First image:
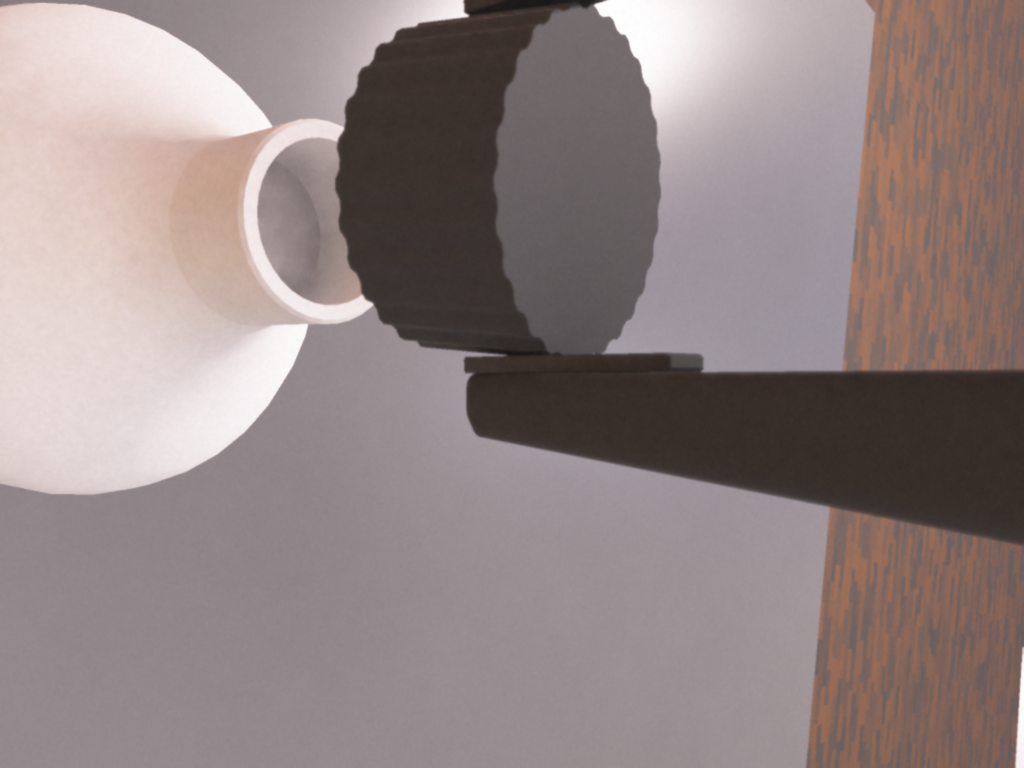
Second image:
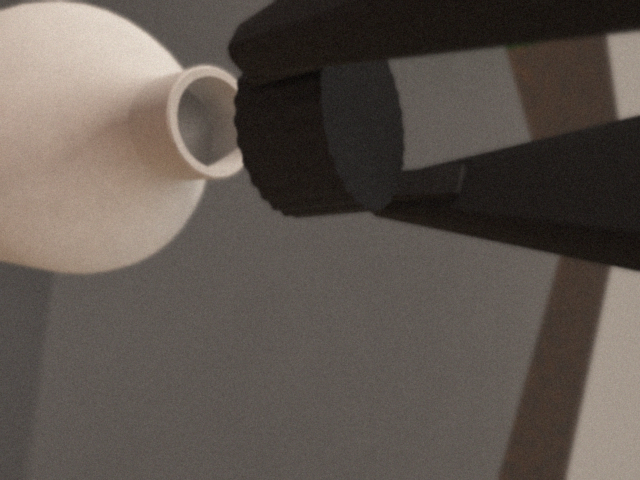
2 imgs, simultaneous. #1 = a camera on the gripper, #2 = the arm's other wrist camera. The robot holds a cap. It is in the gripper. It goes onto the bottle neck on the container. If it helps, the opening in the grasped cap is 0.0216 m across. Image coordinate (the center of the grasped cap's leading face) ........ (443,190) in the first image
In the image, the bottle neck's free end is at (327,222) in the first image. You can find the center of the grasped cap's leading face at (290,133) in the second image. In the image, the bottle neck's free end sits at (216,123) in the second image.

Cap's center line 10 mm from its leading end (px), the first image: (545,189)
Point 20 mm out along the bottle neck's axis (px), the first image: (467,202)
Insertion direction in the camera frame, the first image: [-0.75, -0.02, 0.66]
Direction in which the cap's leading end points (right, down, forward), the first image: [-0.84, -0.10, 0.54]
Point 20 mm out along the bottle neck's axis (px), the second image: (292,111)
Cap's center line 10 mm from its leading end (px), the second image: (344,123)
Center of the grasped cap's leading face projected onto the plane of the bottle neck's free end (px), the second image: (204,143)
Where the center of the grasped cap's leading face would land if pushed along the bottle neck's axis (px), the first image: (287,215)
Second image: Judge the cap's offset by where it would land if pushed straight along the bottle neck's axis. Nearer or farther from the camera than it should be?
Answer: nearer
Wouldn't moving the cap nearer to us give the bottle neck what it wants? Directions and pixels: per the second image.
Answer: No
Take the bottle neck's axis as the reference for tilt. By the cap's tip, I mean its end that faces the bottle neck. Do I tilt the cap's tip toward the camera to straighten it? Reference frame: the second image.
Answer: No.
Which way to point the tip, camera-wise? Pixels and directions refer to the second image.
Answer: Away from the camera.
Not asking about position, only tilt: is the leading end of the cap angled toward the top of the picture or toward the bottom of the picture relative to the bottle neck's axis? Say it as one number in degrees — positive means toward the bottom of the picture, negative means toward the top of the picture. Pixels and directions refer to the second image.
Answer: +3
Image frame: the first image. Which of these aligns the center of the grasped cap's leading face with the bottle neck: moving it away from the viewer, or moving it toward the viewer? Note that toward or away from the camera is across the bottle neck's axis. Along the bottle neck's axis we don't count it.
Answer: Away
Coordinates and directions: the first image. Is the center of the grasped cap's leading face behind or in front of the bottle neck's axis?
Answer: In front
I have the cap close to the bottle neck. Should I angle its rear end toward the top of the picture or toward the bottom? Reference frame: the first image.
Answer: Top
